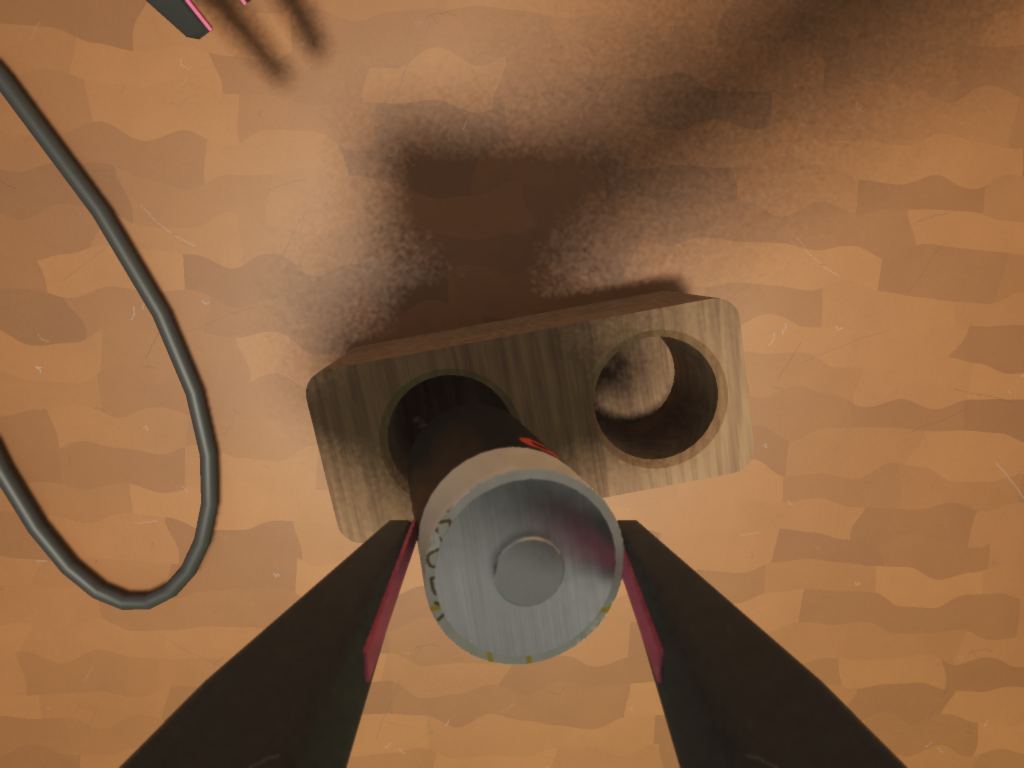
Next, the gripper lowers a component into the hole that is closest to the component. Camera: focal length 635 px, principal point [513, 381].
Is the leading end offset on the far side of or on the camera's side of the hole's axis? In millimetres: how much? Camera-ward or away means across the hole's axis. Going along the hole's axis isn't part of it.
Far side, 4.4 mm

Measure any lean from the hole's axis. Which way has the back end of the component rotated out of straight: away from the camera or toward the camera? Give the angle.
Toward the camera, 3°

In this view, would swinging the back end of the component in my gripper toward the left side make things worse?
No

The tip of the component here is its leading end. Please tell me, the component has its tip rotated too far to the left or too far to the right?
Too far to the left.

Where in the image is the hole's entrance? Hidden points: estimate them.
[451, 439]

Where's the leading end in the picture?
[473, 467]

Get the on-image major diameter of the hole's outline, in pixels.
128 px

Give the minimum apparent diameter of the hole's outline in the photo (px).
123 px

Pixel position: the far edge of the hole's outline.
[446, 499]

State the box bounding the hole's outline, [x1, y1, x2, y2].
[386, 376, 514, 499]

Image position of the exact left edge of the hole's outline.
[386, 434]

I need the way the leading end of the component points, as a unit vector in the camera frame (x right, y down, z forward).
[-0.20, -0.13, 0.97]

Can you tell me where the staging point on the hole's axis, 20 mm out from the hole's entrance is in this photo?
[447, 462]

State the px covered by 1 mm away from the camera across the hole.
3.6

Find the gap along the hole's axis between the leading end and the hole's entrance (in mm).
9.2 mm

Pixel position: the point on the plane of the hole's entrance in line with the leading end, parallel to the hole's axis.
[473, 457]
